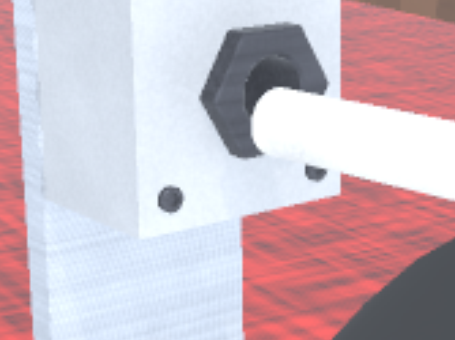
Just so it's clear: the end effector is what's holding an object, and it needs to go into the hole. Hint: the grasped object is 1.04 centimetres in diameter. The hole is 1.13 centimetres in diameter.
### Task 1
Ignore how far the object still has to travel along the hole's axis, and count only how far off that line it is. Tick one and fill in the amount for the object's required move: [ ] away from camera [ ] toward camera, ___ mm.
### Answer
Away from camera, 4.3 mm
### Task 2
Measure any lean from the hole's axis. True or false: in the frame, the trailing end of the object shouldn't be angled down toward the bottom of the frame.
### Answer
False
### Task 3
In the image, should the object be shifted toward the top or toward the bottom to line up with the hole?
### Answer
Toward the top
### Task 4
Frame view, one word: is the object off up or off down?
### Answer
down
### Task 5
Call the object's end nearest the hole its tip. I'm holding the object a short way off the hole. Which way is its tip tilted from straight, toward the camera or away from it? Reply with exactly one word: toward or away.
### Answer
toward
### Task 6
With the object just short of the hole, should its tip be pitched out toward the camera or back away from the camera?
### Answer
Back away from the camera
